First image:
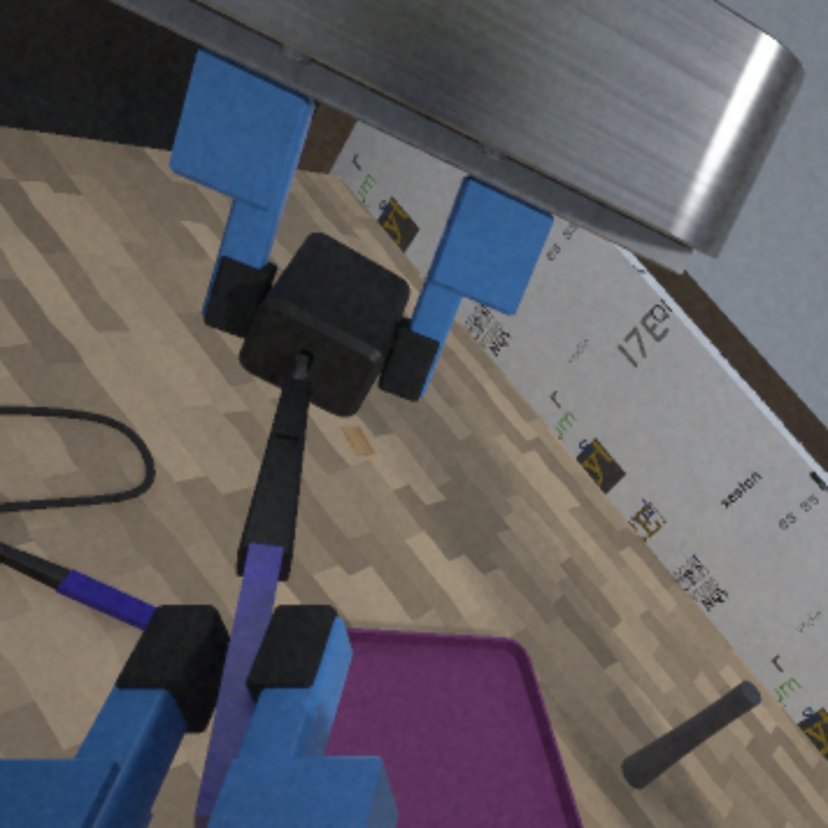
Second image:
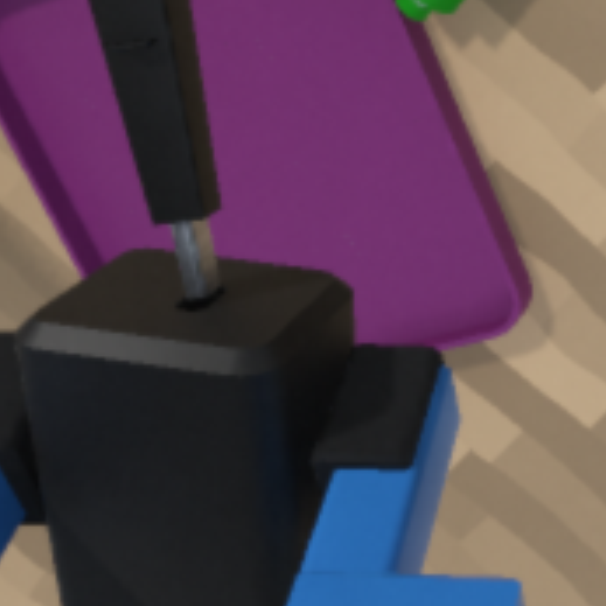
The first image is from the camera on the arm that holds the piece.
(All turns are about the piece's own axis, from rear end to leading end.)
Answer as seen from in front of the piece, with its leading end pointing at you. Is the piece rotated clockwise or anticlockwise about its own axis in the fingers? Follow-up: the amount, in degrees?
Anticlockwise, 21.6°
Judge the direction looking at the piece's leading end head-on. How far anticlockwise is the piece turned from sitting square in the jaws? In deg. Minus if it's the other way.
21.6
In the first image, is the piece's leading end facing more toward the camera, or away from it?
Away
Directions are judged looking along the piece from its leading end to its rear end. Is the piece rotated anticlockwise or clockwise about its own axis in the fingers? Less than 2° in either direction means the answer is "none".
Anticlockwise
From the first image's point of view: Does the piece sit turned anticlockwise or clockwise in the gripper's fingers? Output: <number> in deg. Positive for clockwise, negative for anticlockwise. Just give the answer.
21.6
